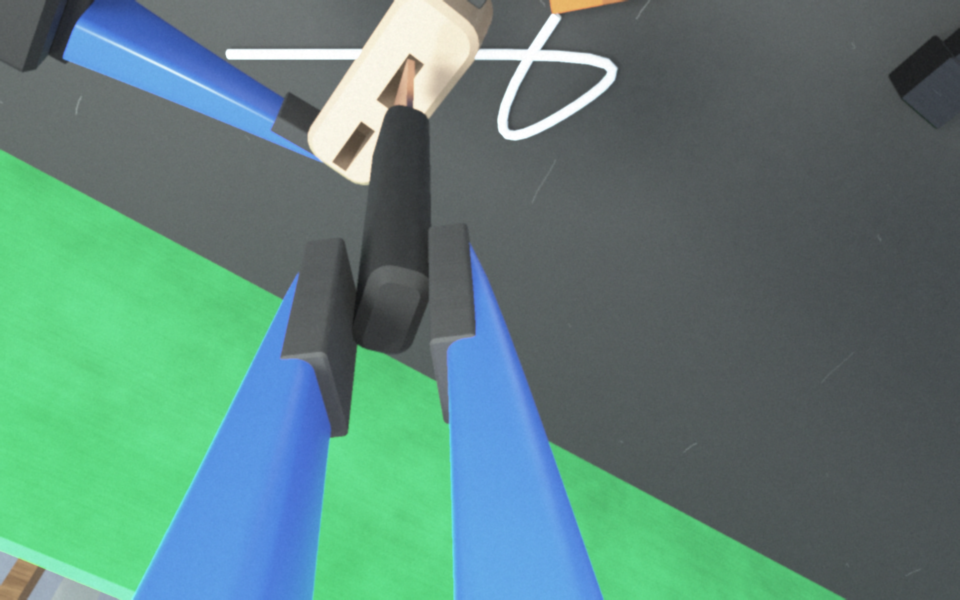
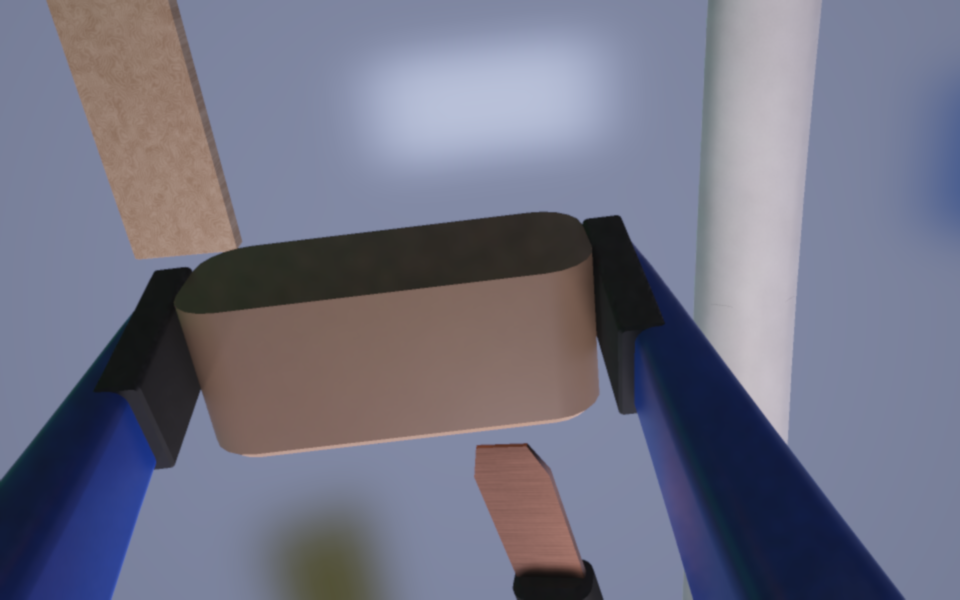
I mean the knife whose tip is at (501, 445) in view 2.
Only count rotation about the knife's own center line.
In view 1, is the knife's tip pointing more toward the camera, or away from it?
away
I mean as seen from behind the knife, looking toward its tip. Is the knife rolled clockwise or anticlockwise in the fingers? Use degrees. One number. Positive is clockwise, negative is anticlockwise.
25
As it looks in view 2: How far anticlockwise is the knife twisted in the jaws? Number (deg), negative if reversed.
25
